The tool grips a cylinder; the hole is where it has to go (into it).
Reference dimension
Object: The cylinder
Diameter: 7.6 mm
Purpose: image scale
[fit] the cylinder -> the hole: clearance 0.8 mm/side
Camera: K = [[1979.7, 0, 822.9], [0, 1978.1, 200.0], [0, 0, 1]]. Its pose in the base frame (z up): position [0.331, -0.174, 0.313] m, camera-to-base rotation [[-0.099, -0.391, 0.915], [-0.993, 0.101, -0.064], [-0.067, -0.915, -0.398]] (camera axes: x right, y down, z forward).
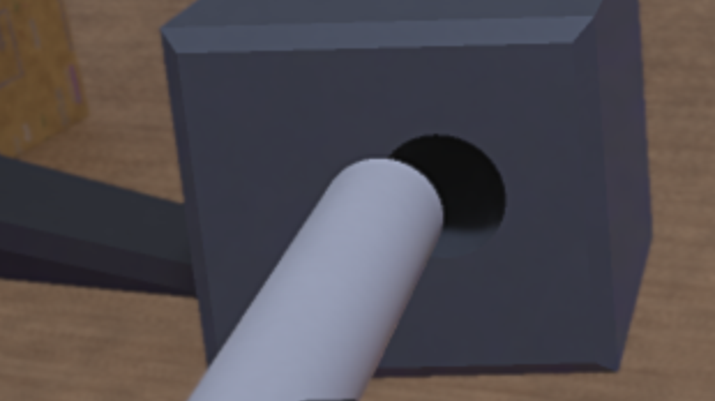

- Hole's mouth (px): [440, 196]
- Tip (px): [383, 214]
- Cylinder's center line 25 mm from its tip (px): [284, 388]
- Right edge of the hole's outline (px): [506, 196]
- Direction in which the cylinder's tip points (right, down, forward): [0.00, -0.36, 0.93]
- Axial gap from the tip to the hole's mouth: 13.4 mm
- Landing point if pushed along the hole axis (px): [424, 152]
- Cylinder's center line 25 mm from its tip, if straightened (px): [280, 370]
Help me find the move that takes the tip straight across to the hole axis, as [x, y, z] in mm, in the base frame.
[-0.4, -0.7, -3.3]
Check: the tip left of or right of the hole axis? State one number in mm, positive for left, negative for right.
1.0
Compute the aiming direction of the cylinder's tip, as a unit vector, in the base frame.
[0.99, -0.10, -0.04]
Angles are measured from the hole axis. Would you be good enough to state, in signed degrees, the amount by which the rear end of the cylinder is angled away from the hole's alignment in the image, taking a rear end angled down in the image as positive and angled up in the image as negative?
+2°
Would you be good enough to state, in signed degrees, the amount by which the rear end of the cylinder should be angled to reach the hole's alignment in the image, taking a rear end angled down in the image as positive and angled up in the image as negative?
-2°
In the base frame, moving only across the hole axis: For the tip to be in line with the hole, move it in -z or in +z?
-z
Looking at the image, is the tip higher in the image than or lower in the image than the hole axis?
Higher
